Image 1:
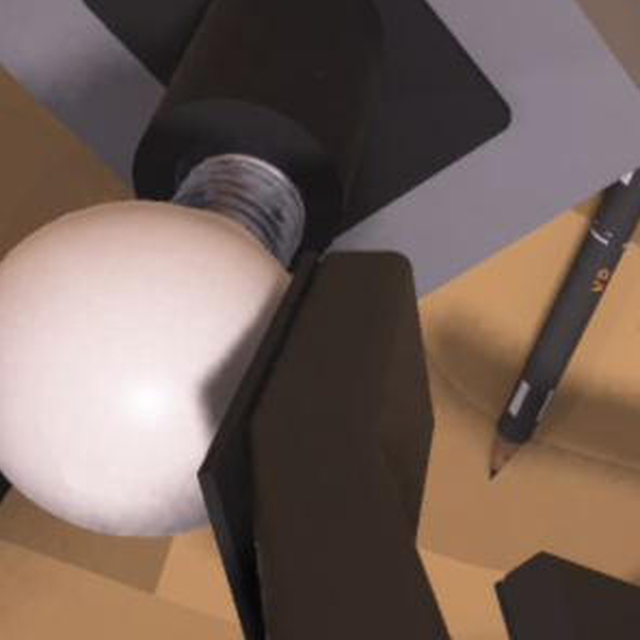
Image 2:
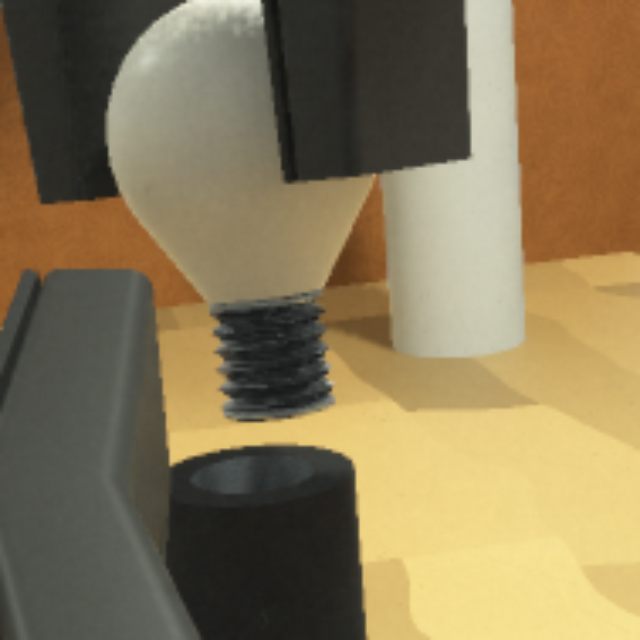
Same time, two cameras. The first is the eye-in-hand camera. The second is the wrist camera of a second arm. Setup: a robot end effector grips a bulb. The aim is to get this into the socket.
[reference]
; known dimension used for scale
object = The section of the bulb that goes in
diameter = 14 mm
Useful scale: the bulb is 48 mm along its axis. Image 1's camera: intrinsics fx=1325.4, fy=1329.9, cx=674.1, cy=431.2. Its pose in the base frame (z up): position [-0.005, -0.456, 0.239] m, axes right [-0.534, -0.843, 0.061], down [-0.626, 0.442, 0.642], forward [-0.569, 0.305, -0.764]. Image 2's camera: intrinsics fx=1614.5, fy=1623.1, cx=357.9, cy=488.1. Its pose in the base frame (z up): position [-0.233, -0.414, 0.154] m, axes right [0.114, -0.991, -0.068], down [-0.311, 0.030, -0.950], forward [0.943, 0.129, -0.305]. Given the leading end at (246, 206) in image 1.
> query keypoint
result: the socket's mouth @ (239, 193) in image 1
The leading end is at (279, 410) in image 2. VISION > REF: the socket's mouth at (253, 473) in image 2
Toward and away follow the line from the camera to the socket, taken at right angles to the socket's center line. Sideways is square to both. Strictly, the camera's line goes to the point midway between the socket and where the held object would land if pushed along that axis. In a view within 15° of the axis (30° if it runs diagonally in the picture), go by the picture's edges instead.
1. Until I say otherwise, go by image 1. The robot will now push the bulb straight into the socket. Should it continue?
Not yet. Swing the bulb's rear end 6° right, pivoting on its leading end. Shift the bulb 1 mm left and 4 mm farther from the camera. Then guide it straight in.
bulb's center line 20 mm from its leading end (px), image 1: (191, 300)
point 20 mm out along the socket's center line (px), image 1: (204, 287)
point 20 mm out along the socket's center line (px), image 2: (238, 310)
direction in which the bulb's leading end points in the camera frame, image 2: [0.11, 0.97, 0.22]
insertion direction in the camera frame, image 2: [0.07, 0.95, 0.31]
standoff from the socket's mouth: 8 mm
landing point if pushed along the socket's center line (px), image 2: (284, 471)
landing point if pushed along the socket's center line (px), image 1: (258, 173)
